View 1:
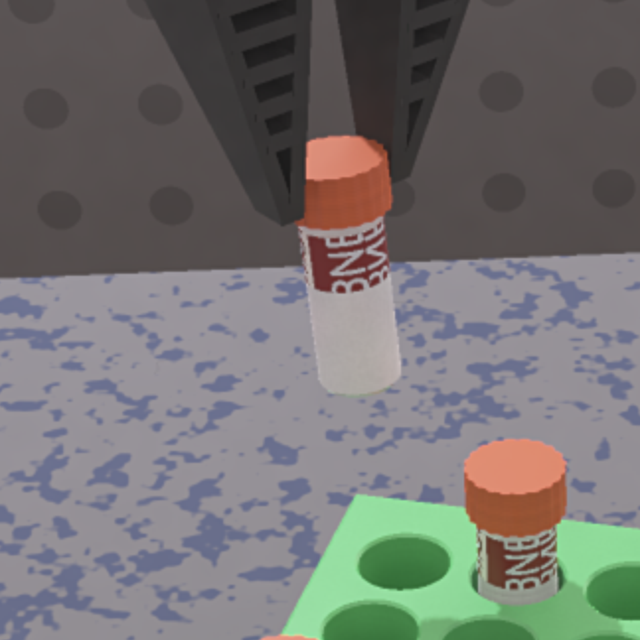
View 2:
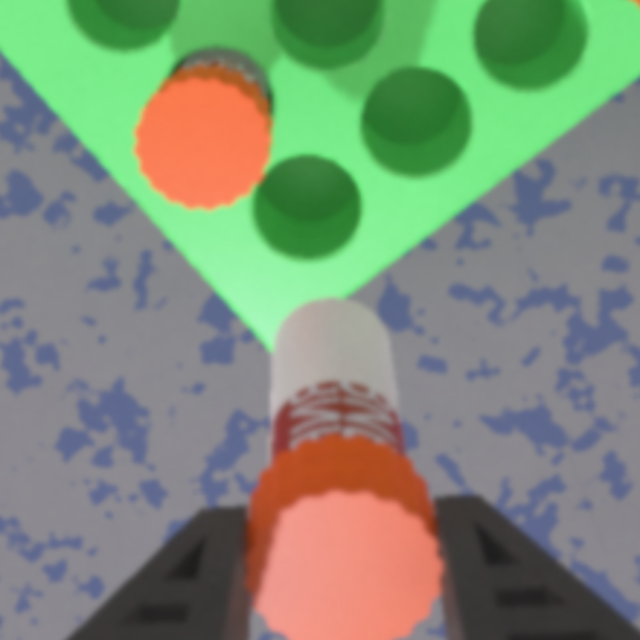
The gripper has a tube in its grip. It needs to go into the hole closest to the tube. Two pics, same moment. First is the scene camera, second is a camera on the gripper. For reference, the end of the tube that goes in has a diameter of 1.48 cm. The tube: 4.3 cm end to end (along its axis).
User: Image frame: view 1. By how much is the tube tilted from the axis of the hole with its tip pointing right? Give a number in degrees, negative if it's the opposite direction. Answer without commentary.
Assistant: 3
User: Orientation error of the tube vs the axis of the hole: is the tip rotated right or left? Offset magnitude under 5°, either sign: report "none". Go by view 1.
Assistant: none
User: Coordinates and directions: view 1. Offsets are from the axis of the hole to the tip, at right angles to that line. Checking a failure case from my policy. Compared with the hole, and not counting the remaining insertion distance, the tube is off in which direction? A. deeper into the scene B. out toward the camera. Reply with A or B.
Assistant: A
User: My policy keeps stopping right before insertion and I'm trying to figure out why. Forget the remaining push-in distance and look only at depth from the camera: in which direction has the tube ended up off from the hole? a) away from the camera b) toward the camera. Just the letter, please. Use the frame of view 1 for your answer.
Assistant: a
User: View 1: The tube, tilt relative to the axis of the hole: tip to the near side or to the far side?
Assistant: Near side
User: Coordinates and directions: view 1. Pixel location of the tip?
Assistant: (361, 379)
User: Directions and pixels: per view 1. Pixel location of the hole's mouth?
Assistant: (404, 561)
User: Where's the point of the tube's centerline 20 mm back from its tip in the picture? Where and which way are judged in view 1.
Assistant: (348, 279)
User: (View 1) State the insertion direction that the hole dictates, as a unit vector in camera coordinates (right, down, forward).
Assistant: [0.01, 0.83, 0.55]
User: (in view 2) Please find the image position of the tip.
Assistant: (330, 345)
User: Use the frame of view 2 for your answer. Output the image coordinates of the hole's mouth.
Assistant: (307, 208)
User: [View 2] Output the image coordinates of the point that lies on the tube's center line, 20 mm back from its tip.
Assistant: (335, 433)
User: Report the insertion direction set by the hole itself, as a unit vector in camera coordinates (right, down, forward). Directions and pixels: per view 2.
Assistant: [0.02, -0.26, 0.96]
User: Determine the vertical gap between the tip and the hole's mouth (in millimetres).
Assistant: 38
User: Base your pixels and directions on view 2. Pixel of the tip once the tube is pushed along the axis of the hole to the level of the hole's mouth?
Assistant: (328, 242)
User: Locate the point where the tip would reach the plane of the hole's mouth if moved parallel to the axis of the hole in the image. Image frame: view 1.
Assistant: (372, 553)
